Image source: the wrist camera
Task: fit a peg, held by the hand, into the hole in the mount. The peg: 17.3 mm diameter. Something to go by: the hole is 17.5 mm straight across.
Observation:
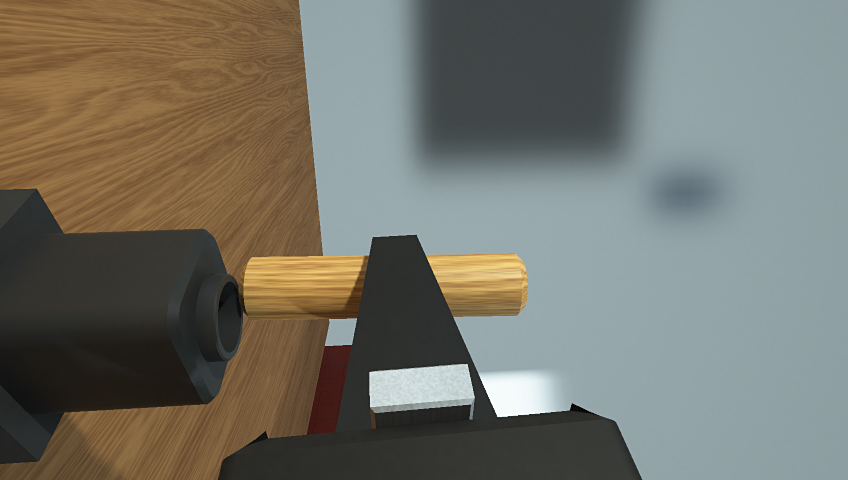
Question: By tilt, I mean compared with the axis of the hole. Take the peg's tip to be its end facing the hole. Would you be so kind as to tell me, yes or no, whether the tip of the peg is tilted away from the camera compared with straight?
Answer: Yes
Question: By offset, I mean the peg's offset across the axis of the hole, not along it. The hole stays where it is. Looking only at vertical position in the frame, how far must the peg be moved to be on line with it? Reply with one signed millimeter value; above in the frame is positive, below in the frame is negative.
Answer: -7.1 mm
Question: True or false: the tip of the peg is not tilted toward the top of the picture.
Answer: False
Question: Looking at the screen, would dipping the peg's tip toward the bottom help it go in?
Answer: Yes
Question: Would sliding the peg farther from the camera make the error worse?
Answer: Yes
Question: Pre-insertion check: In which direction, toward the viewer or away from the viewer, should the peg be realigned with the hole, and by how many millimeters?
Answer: Toward the viewer, 12.3 mm
